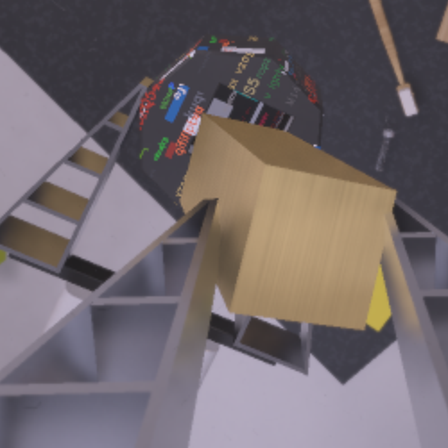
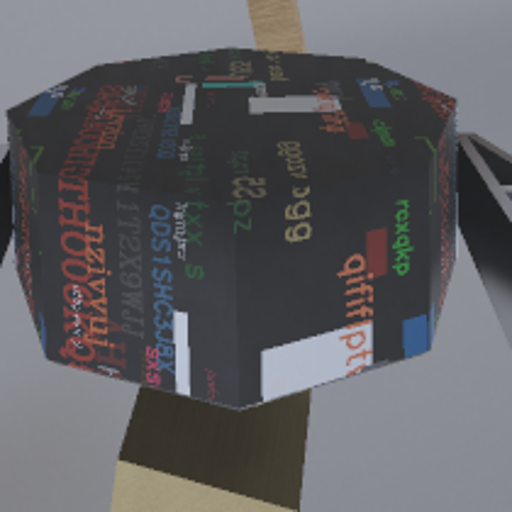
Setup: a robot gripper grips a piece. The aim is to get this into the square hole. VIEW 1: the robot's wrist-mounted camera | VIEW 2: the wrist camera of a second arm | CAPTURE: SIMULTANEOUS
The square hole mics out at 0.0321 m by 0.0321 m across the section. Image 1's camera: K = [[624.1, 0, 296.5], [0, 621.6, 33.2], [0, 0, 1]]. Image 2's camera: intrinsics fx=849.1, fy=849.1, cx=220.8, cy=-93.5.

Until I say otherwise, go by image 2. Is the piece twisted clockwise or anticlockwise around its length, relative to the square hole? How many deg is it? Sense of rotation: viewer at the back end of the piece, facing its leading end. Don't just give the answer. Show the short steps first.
Across its leading end, its midline runs from (142, 378) to (308, 424)
Matched to the square hole, that would run from (139, 391) to (308, 410)
So it's rolled about 10° anticlockwise
Answer: Anticlockwise, 10 deg
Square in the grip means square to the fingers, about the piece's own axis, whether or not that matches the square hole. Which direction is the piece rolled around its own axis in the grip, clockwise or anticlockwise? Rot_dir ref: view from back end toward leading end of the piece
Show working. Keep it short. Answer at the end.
Across its leading end, its midline runs from (142, 378) to (308, 424)
Square in the fingers, that would run from (151, 359) to (302, 445)
So it's rolled about 16° clockwise
Answer: Clockwise
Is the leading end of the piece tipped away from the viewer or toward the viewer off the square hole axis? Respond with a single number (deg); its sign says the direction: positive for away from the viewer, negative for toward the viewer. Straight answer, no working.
-19
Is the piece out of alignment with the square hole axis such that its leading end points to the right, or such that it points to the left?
Right
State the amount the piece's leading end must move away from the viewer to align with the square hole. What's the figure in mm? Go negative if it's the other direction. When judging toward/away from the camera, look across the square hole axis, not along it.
0.0
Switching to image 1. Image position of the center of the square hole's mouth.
(240, 135)
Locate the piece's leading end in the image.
(234, 165)
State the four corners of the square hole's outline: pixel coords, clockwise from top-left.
(220, 84), (293, 117), (259, 184), (187, 152)
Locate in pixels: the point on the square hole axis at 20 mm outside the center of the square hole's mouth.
(236, 155)
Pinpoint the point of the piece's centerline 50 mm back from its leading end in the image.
(269, 201)
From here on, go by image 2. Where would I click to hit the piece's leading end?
(224, 401)
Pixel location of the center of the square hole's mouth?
(220, 255)
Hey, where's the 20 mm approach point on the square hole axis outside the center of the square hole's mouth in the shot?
(223, 359)
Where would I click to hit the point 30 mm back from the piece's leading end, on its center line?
(203, 503)
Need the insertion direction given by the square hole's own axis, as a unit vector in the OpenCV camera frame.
[-0.03, -1.00, -0.09]
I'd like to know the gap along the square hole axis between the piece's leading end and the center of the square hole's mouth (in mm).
28.2 mm
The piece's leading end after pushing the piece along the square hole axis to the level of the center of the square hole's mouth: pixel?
(220, 255)
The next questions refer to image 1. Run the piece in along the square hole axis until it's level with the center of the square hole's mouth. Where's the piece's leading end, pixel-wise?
(240, 135)
